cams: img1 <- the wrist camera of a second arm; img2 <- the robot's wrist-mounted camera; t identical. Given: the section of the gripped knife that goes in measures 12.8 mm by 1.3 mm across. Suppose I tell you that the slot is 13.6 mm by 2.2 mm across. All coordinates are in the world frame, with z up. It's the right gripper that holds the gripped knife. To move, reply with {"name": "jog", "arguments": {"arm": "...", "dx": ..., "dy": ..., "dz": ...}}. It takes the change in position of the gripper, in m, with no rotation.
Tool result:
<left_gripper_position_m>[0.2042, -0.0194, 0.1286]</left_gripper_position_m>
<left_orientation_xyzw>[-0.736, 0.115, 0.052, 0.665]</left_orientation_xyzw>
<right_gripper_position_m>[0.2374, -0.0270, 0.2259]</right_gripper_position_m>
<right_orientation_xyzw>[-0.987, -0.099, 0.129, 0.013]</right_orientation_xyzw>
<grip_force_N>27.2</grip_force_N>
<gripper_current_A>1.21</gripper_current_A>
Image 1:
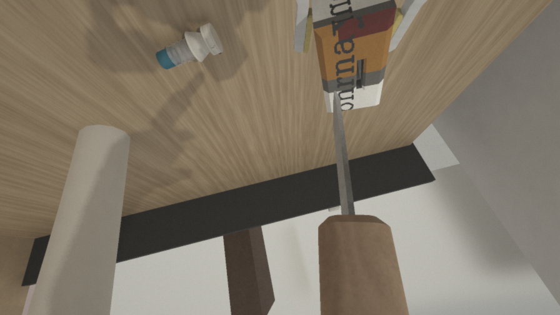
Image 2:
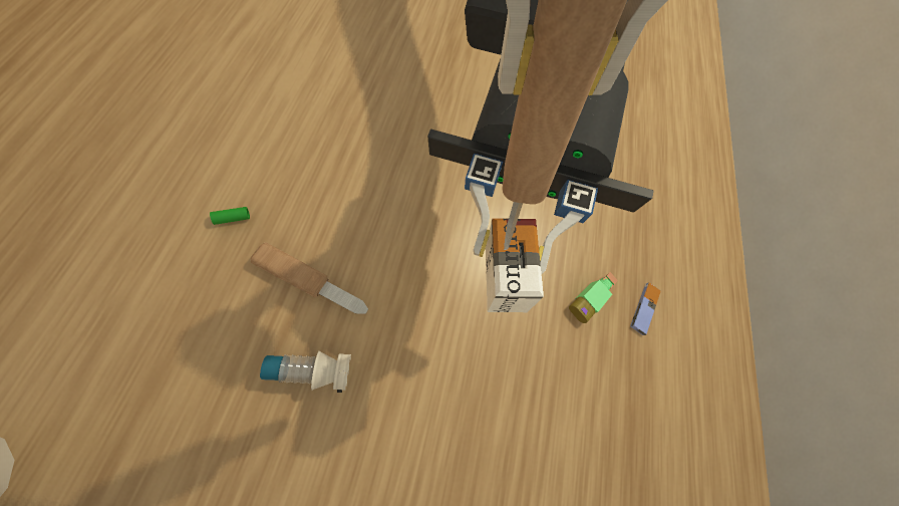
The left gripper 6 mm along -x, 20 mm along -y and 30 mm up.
{"name": "jog", "arguments": {"arm": "left", "dx": -0.0060, "dy": -0.0200, "dz": 0.0300}}
